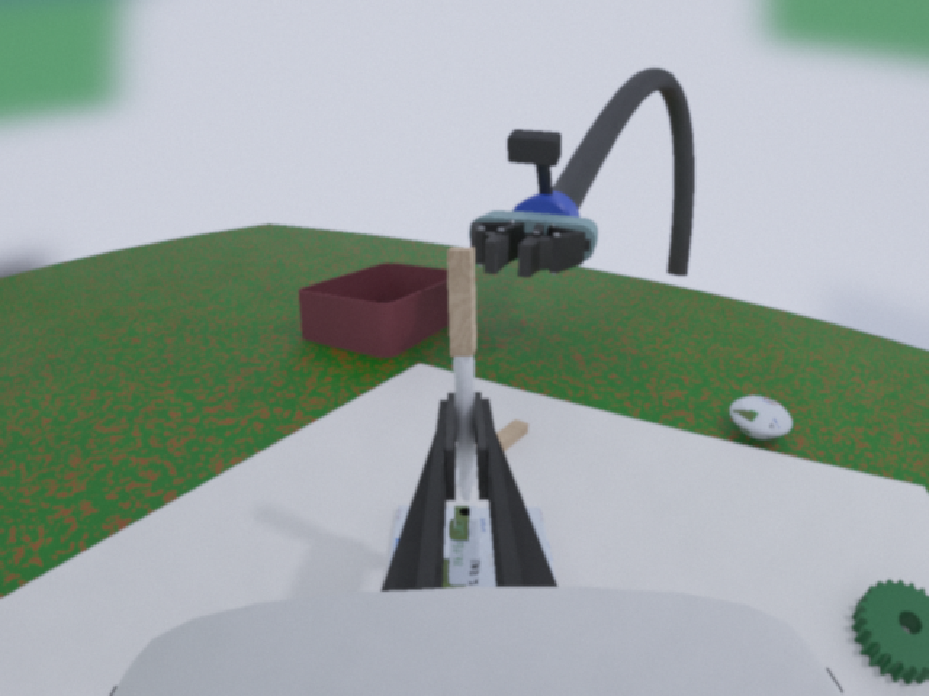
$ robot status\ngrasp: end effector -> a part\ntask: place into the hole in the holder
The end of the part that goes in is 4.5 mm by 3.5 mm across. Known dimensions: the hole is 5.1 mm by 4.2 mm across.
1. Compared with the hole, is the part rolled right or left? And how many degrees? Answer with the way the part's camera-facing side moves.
Hard to tell from this view: somewhere between 36 degrees left and 6 degrees right. I'd look again from closer, or from another side.
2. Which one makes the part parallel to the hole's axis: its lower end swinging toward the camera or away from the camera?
Away
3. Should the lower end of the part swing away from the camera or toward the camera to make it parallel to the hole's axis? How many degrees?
5 degrees away
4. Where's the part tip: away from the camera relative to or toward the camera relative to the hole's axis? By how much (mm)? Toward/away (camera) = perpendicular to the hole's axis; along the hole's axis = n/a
3.5 mm toward
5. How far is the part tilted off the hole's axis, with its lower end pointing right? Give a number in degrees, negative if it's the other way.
+3
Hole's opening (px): (465, 511)
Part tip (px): (467, 499)
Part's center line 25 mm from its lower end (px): (465, 433)
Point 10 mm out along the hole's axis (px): (466, 489)
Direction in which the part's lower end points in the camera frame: [0.02, 0.96, 0.28]
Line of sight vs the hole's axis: 50 degrees
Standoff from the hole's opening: 8.7 mm
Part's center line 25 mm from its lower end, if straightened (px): (469, 436)
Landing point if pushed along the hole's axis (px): (466, 518)
